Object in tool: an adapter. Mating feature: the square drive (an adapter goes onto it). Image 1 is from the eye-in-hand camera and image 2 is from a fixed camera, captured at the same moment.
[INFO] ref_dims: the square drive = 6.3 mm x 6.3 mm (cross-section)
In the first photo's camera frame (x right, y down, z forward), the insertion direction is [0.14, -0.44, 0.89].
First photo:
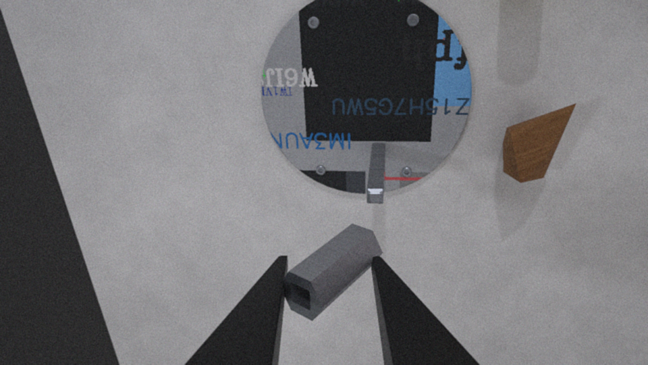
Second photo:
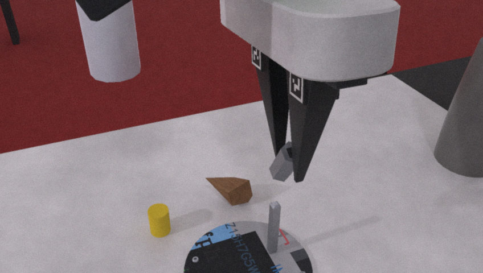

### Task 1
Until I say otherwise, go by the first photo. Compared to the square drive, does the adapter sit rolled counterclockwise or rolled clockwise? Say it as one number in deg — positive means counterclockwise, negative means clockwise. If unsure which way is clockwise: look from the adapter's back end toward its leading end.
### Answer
-1
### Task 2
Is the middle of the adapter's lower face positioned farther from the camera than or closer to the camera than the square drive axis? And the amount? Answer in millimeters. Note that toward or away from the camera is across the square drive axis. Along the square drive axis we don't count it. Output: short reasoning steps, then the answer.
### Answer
The first photo: leading end at [362, 244], square drive at [374, 198]
The second photo: leading end at [279, 171], square drive at [275, 203]
Let g be the gap along the axis, d the offset away from the first photo's camera, and s the offset to the right in the first photo
s ≈ -2.8 mm
In the first photo it looks 15.2 mm out along the axis: 0.47 g + 0.88 d + 0.01 s = 15.2
In the second photo it looks 21.4 mm out along the axis: 0.72 g + 0.29 d + 0.63 s = 21.4
Solving: g = 32.1 mm, d = 0.2 mm
Answer: Farther, 0.2 mm
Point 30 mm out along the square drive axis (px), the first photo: [371, 241]
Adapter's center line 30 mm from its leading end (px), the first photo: [303, 293]
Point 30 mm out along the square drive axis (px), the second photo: [277, 171]
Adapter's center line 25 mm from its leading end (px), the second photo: [290, 156]
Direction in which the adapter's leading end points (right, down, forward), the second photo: [-0.17, 0.46, 0.87]
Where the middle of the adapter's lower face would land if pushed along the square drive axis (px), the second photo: [277, 206]
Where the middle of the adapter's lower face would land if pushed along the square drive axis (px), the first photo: [367, 197]
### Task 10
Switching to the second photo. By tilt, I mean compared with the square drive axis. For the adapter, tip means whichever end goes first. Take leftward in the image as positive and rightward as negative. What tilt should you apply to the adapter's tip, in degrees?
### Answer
-13°
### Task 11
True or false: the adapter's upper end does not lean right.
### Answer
false
